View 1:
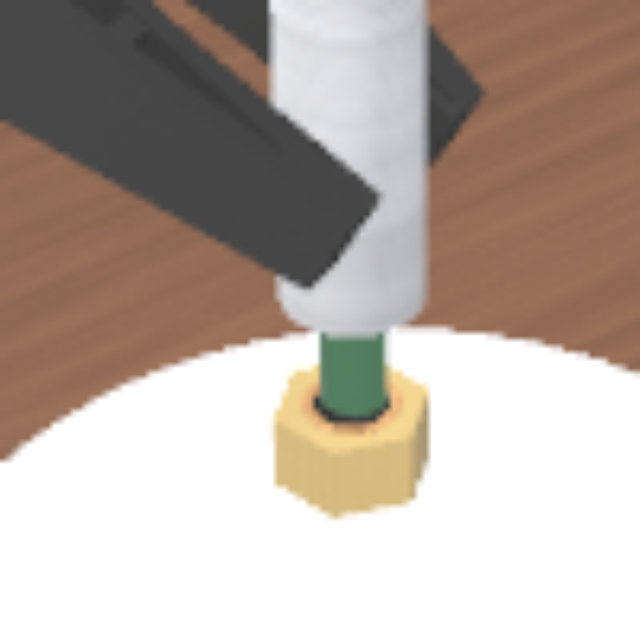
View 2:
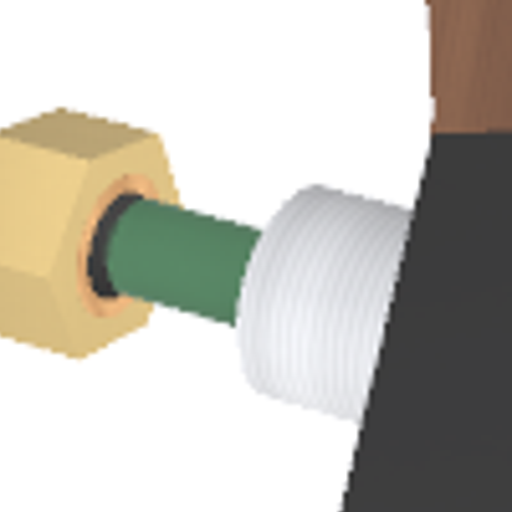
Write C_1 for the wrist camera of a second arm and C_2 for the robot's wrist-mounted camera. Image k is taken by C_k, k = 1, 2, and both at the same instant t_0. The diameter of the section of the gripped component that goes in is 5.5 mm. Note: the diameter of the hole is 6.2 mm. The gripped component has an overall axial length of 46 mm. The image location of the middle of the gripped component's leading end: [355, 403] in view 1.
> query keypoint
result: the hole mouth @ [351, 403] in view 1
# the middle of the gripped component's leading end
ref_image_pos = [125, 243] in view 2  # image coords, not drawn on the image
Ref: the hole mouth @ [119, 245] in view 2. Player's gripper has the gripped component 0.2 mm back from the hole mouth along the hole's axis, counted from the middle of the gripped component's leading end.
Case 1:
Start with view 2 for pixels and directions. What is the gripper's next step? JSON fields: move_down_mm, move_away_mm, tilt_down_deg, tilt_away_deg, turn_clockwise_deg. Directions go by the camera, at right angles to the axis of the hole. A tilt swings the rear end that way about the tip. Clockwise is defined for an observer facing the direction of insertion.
{"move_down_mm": 0.2, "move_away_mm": -0.2, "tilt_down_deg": 0, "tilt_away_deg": 0, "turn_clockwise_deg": 0}
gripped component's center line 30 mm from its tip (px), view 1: [349, 93]
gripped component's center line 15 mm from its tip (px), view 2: [359, 309]
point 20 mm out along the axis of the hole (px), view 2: [437, 334]
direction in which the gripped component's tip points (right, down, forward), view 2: [-0.88, -0.19, 0.44]
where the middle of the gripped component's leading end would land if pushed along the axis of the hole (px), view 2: [122, 242]
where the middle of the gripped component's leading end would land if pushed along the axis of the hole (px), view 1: [355, 404]
